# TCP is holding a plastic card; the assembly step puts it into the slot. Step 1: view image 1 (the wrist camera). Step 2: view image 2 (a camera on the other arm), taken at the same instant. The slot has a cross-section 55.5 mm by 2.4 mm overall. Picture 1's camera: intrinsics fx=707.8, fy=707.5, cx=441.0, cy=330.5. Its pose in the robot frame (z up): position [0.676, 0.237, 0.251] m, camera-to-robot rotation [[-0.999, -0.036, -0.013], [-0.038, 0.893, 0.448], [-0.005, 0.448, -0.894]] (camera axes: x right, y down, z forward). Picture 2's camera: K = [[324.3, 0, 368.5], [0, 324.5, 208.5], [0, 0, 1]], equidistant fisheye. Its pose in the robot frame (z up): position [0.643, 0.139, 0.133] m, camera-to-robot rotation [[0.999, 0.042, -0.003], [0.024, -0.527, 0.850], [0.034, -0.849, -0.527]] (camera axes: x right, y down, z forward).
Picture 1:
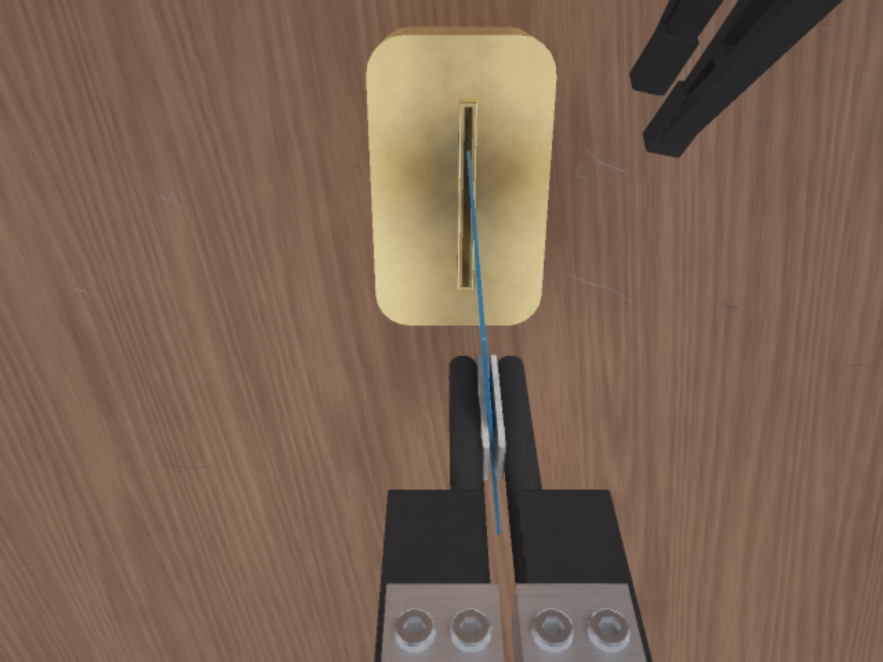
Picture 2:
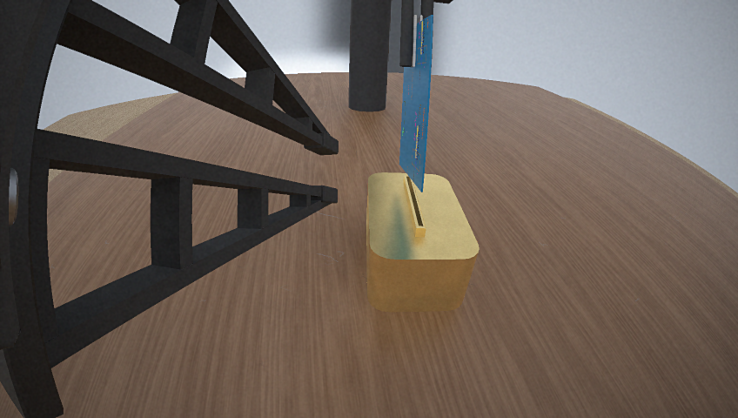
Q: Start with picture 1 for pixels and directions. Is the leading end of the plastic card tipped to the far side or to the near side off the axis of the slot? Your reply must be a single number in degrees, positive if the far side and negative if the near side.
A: -9
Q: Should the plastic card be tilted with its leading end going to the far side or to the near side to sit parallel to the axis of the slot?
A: far side
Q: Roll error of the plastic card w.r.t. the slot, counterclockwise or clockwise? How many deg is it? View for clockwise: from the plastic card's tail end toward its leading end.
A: counterclockwise, 6°
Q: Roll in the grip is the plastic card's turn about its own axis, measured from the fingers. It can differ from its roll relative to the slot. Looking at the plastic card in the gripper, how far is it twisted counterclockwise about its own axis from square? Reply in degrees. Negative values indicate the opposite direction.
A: 6
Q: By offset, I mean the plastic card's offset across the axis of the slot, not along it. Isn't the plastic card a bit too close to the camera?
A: No
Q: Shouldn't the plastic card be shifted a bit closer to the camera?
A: Yes
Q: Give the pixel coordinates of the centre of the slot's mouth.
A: x=467, y=201
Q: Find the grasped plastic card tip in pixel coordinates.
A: x=475, y=238
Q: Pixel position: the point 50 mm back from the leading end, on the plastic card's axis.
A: x=483, y=339
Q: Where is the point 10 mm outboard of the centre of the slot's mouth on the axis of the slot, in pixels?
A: x=467, y=211
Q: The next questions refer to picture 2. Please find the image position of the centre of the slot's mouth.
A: x=413, y=198
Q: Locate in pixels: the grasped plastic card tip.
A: x=409, y=176
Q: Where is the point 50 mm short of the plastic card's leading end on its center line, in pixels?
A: x=414, y=88
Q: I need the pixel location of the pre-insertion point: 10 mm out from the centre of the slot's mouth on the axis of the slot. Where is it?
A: x=415, y=182
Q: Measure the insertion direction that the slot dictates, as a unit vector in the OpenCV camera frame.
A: [-0.03, 0.85, 0.53]
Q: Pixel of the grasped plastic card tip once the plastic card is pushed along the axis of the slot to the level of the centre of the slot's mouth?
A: x=407, y=190
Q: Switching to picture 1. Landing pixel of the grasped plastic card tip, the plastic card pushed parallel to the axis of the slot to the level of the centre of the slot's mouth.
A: x=474, y=228
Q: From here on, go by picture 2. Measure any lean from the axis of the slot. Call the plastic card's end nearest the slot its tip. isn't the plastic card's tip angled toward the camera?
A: yes
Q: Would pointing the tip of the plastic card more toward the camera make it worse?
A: Yes
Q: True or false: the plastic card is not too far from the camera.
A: False
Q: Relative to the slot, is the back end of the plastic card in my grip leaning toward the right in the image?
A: No
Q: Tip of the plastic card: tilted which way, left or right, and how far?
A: 2° to the right
